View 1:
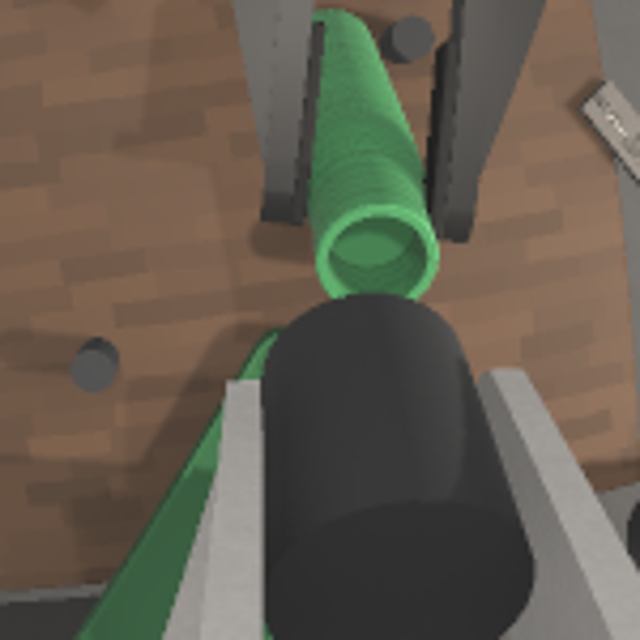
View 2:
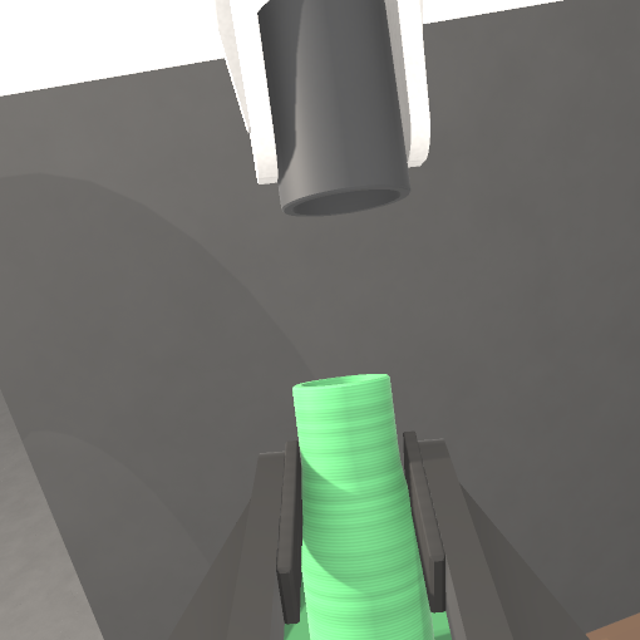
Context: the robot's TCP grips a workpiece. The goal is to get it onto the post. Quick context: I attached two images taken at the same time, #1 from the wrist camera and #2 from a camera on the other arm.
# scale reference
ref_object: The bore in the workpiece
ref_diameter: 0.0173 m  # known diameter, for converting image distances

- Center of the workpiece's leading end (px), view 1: [363, 380]
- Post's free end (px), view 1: [377, 261]
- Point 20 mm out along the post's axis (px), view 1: [396, 349]
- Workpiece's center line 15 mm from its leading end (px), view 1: [380, 478]
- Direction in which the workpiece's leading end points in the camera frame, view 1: [0.06, -0.33, 0.94]
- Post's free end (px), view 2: [340, 380]
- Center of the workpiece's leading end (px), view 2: [346, 203]
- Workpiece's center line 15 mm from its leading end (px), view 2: [333, 107]
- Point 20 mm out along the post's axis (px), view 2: [325, 255]
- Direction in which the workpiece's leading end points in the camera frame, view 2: [0.14, 0.99, 0.02]
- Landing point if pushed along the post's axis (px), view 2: [367, 377]
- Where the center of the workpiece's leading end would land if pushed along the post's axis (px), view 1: [345, 252]
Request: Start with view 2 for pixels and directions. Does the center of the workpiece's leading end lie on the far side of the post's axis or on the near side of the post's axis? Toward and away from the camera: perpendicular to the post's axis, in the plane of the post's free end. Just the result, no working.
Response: Near side
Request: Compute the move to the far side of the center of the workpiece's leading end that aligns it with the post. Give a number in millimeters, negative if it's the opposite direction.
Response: 1
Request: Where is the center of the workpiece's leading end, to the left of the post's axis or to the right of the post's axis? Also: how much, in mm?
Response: 4 mm right
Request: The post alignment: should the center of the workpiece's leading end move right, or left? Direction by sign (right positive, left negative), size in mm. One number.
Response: -4
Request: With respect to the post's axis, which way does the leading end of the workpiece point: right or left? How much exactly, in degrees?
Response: 1 degree right
